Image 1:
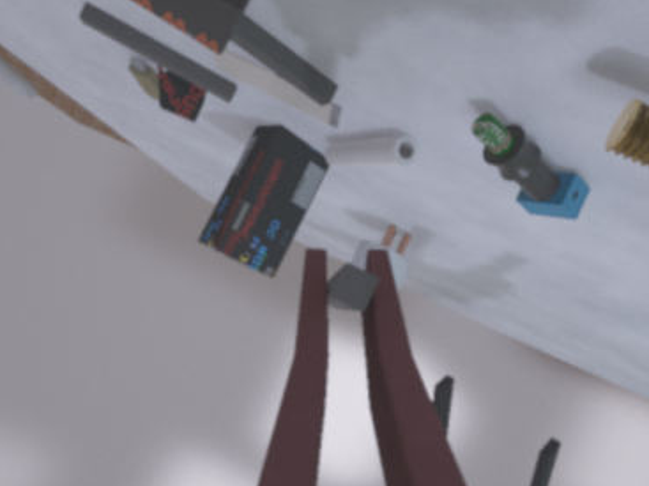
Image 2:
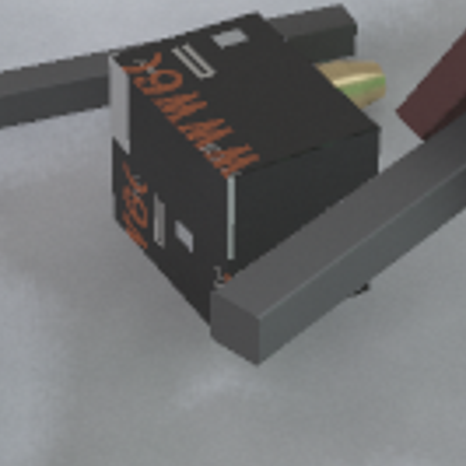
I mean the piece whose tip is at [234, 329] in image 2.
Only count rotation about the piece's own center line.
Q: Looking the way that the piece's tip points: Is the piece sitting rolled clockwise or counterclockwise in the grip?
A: clockwise
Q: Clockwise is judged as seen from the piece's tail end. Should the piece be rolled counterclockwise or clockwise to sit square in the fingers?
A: counterclockwise
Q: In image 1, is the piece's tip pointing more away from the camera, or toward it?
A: away
